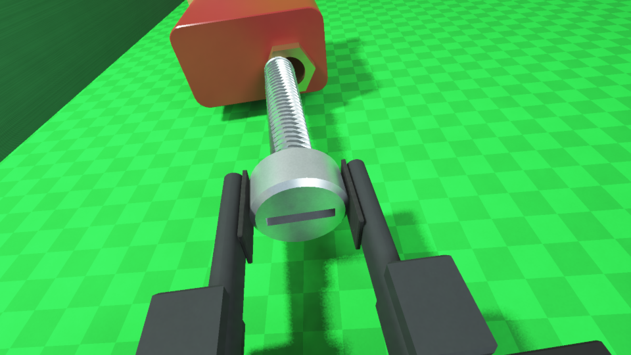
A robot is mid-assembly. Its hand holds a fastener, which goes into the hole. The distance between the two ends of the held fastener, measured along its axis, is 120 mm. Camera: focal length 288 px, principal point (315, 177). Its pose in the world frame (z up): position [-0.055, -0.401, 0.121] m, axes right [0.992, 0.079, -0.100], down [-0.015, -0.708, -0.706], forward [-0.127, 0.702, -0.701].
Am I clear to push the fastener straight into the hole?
No. Tilt the fastener's tail end 2 degrees closer to the camera, pivoting on its leading end. Shift the fastener 7.1 mm right and 2.0 mm farther from the camera. Then push it straight in.
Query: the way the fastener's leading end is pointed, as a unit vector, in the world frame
[-0.23, 0.97, 0.04]
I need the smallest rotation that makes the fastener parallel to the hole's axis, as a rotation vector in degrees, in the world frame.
[-2, 0, -2]
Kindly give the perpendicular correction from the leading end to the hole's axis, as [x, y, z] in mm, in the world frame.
[6.8, 1.4, -2.4]
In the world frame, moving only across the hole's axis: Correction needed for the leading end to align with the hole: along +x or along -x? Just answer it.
+x
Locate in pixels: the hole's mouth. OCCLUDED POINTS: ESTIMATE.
(290, 72)
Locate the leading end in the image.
(279, 70)
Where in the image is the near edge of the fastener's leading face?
(277, 57)
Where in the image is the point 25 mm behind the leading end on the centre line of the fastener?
(282, 89)
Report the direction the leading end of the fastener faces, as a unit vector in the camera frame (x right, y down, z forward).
[-0.16, -0.71, 0.68]
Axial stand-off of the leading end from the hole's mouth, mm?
0.6 mm
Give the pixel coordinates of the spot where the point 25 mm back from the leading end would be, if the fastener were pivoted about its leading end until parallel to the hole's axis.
(280, 88)
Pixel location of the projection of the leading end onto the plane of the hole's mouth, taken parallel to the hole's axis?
(279, 70)
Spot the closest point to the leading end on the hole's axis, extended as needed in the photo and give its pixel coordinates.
(290, 72)
